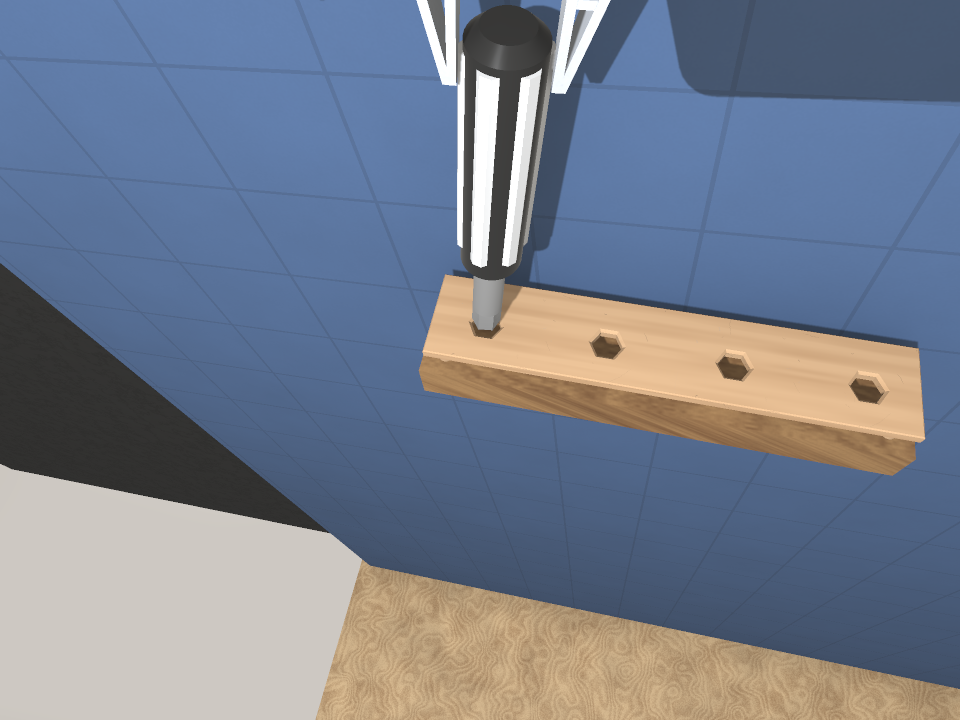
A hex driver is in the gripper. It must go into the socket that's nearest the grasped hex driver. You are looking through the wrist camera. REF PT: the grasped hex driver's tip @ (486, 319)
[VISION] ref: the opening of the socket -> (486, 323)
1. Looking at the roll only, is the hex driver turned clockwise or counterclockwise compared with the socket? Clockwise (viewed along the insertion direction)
counterclockwise
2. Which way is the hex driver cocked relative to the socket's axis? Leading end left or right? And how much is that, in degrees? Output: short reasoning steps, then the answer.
Leading end at (486, 319)
50 mm back along its center line: (493, 227)
If it were straight, that would be at (477, 225)
The difference has a component of 15.7 px right
At about 3.75 px/mm, that's 15.7 / 3.75 = 4.2 mm
Its back end leans asin(4.2 / 50) = 5° that way, so its leading end points left
=> left, 5 deg
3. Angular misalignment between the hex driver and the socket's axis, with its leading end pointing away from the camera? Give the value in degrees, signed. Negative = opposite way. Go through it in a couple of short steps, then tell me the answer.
Leading end at (486, 319)
50 mm back along its center line: (493, 227)
If it were straight, that would be at (477, 225)
The difference has a component of 3.5 px towards the camera
At about 3.0 px/mm, that's 3.5 / 3.0 = 1.2 mm
Its back end leans asin(1.2 / 50) = 1° that way, so its leading end points away from the camera
=> +1
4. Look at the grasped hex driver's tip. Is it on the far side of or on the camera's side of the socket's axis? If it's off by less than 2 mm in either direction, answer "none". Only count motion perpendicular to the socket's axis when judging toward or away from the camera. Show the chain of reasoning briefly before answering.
Leading end at (486, 319), socket at (486, 323)
Gap along the axis ≈ 2.4 mm
Pushed straight in, it lands at (486, 323)
Its miss has a component of 0.4 px away from the camera
Scale that way ≈ 2.61 px/mm
Offset = 0.4 / 2.61 = 0.2 mm
=> none
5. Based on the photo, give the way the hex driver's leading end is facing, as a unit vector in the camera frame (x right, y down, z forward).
[-0.03, 0.46, 0.89]
